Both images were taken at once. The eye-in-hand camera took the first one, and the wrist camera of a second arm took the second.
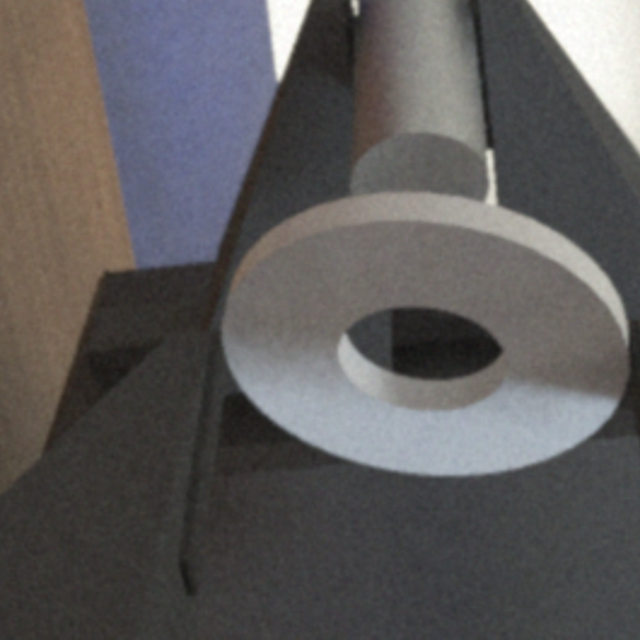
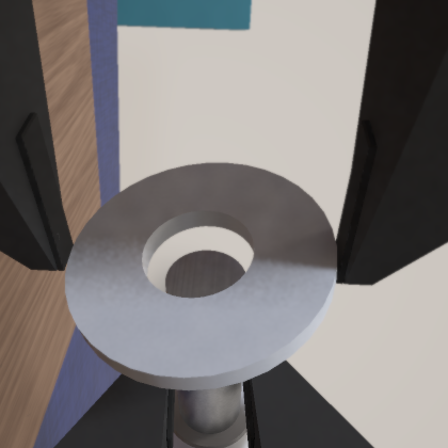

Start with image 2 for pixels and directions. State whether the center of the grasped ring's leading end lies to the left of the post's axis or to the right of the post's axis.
Left
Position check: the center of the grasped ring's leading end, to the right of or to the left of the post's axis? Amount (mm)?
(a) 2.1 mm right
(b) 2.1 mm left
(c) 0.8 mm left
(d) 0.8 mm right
c
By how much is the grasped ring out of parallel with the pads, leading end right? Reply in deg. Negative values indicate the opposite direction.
7
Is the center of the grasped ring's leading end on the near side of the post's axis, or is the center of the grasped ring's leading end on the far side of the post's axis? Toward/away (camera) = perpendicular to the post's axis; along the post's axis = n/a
Near side
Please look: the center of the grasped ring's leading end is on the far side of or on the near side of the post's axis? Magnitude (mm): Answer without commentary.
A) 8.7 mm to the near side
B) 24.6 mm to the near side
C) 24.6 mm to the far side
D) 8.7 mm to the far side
A
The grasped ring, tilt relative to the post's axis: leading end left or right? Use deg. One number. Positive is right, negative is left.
7
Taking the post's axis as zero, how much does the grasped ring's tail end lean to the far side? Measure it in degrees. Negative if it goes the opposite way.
-2
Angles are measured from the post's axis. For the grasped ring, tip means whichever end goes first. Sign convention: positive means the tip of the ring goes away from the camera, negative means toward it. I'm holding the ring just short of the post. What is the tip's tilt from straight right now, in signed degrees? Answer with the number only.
2
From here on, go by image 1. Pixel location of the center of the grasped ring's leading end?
(425, 330)
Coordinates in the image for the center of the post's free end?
(420, 186)
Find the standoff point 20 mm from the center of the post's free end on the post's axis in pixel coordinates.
(425, 318)
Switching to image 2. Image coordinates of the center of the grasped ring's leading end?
(201, 266)
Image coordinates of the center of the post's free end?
(206, 280)
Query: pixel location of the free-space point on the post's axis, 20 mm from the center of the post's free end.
(203, 206)
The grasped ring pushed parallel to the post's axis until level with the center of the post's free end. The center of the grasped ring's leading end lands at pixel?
(202, 316)
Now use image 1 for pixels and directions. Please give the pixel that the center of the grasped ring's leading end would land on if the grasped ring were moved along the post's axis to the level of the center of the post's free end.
(422, 239)
